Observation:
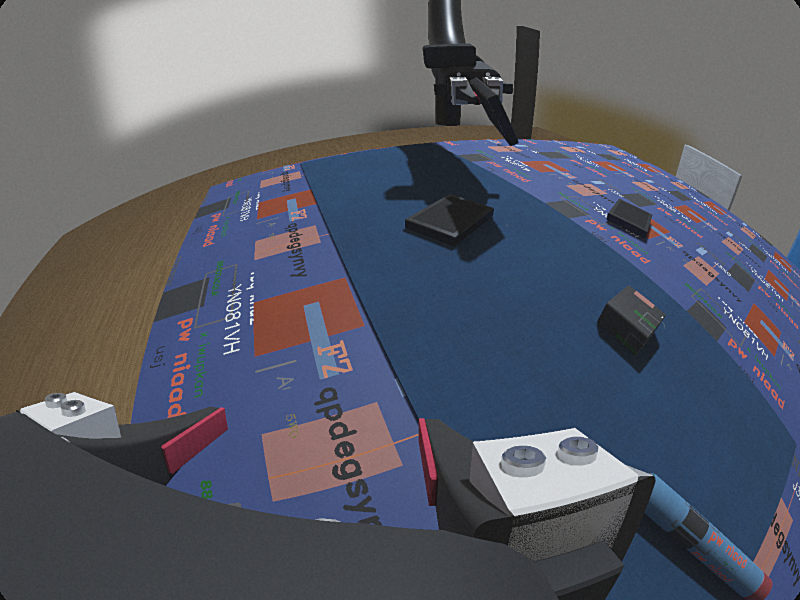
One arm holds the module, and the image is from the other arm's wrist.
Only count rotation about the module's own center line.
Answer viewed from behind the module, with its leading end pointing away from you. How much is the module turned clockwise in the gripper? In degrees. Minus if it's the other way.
26
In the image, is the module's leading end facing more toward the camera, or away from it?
toward
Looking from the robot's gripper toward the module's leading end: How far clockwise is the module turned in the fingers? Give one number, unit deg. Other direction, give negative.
26
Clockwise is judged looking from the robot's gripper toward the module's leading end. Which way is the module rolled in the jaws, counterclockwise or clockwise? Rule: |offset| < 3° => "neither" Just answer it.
clockwise
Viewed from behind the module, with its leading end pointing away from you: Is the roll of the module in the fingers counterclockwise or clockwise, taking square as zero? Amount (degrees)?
clockwise, 26°
